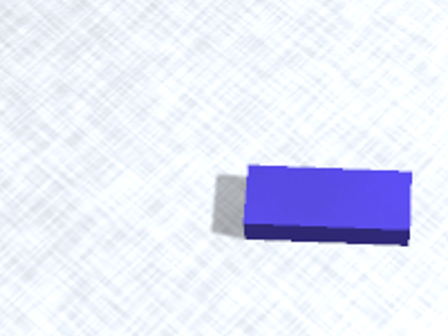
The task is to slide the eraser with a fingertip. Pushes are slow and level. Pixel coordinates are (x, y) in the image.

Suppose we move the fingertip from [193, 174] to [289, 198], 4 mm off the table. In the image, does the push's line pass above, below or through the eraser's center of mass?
Through it

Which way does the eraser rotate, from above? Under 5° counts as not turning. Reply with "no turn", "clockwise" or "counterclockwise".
no turn
